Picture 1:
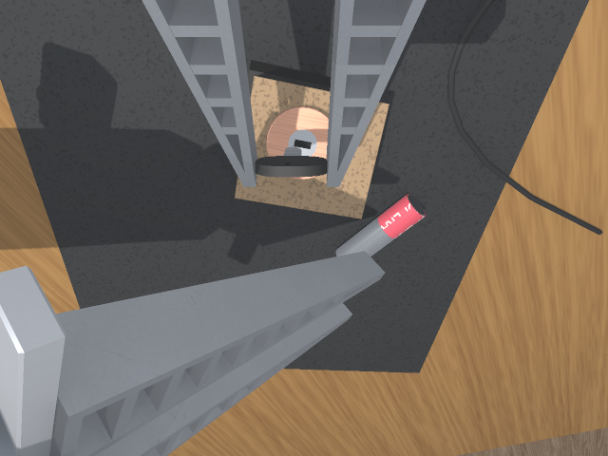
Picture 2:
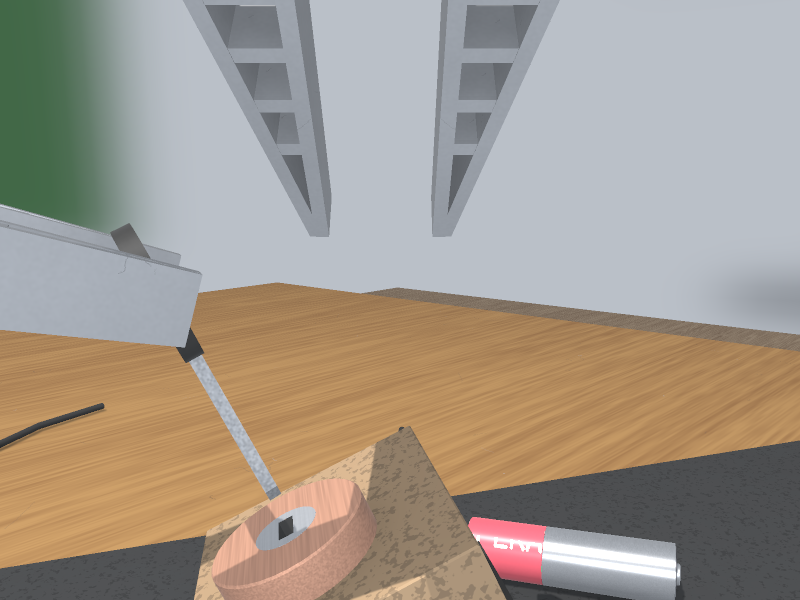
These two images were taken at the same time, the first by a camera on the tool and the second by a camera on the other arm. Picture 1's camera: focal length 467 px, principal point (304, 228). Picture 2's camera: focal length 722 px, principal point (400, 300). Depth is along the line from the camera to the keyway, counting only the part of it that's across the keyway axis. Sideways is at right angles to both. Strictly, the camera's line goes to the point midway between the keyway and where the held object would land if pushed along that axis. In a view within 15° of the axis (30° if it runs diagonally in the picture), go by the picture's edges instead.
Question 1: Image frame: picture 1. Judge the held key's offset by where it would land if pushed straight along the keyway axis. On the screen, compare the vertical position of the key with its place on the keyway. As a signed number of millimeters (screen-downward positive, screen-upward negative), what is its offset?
+1.1 mm
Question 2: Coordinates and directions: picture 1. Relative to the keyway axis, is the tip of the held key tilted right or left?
right
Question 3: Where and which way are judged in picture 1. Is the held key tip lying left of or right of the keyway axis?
left
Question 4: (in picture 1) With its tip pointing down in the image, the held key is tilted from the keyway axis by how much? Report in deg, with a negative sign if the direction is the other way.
1
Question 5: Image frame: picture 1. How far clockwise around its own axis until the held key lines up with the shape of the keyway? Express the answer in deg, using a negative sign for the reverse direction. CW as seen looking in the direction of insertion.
11
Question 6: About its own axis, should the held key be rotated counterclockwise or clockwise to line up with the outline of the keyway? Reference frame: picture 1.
clockwise
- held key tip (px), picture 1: (294, 149)
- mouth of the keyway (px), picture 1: (302, 144)
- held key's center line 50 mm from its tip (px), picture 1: (290, 169)
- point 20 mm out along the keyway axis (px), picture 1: (308, 150)
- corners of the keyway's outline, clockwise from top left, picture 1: (295, 139), (311, 142), (310, 149), (293, 146)
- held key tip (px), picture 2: (274, 494)
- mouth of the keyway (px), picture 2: (285, 527)
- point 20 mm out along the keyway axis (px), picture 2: (236, 439)
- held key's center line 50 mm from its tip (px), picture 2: (134, 253)
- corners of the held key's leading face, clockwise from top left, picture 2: (267, 496), (278, 489), (281, 493), (270, 500)
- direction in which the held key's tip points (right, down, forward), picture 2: [0.39, 0.86, 0.32]
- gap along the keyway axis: 8.6 mm
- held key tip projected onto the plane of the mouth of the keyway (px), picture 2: (295, 533)
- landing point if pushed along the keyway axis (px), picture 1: (292, 146)
